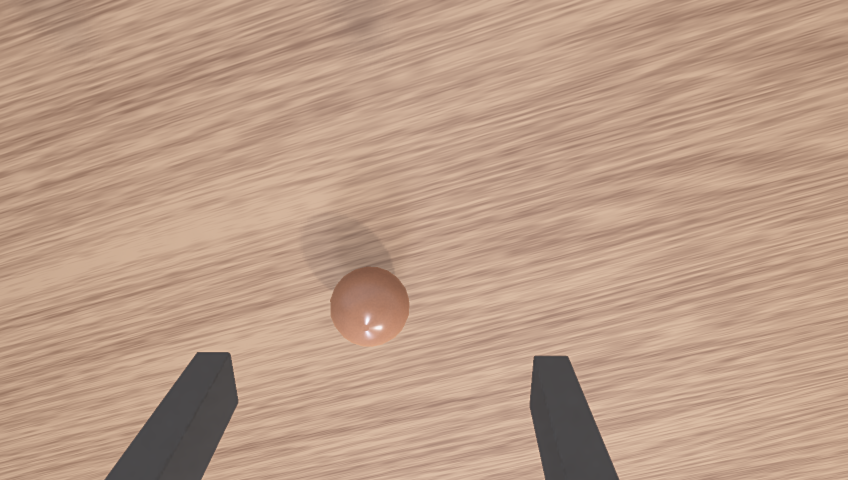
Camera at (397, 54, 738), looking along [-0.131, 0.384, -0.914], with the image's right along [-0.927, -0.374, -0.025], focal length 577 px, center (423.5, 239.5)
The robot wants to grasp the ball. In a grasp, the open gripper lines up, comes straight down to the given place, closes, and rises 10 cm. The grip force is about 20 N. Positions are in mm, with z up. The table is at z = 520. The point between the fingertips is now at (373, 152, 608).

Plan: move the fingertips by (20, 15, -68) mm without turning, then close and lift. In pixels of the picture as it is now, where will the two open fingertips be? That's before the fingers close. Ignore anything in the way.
(230, 282) and (440, 283)

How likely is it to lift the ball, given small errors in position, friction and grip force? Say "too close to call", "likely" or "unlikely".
too close to call
